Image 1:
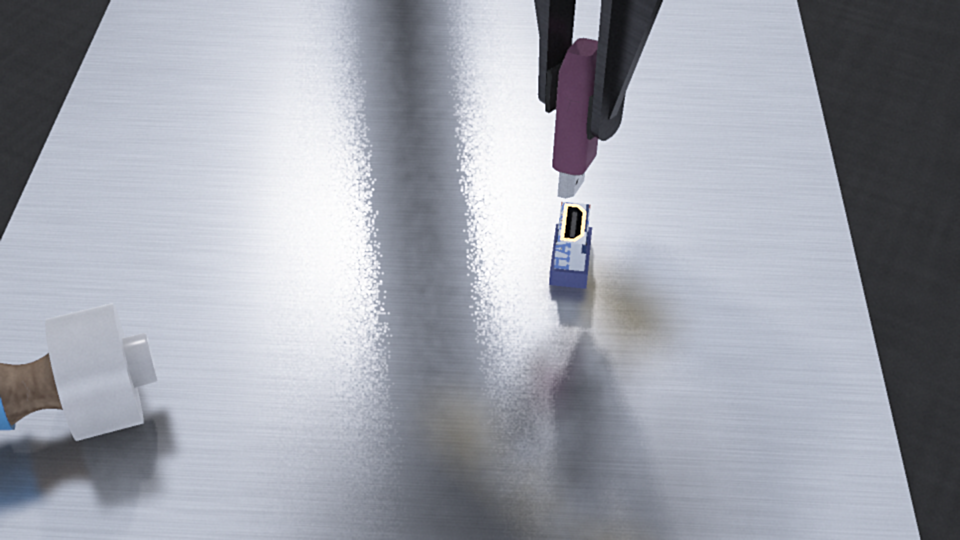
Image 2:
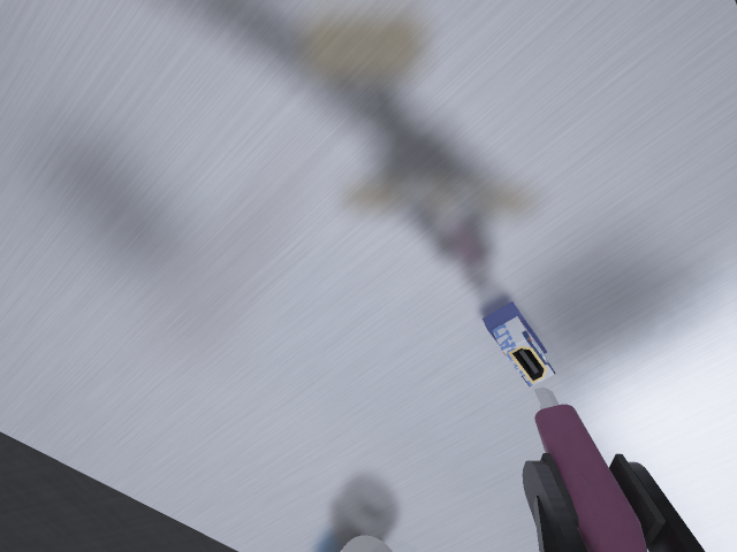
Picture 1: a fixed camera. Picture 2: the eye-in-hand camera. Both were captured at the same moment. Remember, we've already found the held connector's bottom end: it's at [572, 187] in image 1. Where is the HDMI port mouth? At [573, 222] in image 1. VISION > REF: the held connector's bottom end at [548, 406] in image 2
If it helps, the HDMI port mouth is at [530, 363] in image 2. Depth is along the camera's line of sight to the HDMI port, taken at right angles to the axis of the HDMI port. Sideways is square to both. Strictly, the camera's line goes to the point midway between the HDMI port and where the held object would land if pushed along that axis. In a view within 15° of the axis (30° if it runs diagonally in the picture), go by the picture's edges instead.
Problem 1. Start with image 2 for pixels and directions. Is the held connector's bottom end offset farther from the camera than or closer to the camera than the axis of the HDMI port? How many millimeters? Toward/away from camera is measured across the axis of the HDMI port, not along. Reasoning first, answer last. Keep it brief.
Image 2: tip at [548, 406], HDMI port at [530, 363]
Image 1: tip at [572, 187], HDMI port at [573, 222]
Let g be the gap along the axis, d the offset away from image 2's camera, and s the offset to the right in image 2
s ≈ -1.2 mm
In image 2 it looks 12.4 mm out along the axis: 0.72 g + 0.7 d = 12.4
In image 1 it looks 10.4 mm out along the axis: 0.72 g - 0.68 d - 0.09 s = 10.4
Solving: g = 15.7 mm, d = 1.5 mm
Answer: farther, 1.5 mm
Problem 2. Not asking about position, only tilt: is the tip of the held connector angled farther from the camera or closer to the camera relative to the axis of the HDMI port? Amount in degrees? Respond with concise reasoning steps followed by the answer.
Tip at [548, 406]
30 mm back along its center line: [593, 499]
If it were straight, that would be at [604, 513]
The difference has a component of 14.6 px closer to the camera
At about 2.71 px/mm, that's 14.6 / 2.71 = 5.4 mm
Its back end leans asin(5.4 / 30) = 10° that way, so its tip points farther from the camera
Answer: farther, 10 degrees
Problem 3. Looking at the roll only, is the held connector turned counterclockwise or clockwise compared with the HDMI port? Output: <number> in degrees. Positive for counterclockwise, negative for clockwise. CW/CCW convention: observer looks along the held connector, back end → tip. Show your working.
Across its tip, its midline runs from [539, 408] to [556, 404]
Matched to the HDMI port, that would run from [540, 410] to [555, 403]
So it's rolled about 15° clockwise
Answer: -15
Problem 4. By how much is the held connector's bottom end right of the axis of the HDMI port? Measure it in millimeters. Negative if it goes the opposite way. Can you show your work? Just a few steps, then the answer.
Tip at [548, 406], HDMI port at [530, 363]
Gap along the axis ≈ 15.8 mm
Pushed straight in, it lands at [528, 368]
Its miss has a component of 4.0 px left
Scale that way ≈ 3.28 px/mm
Offset = 4.0 / 3.28 = 1.2 mm
Answer: -1.2
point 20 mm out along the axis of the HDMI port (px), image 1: [578, 174]
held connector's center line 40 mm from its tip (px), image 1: [582, 66]
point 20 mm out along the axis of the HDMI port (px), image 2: [556, 413]
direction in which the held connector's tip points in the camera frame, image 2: [0.10, -0.35, 0.93]
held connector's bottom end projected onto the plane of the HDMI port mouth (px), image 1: [568, 225]
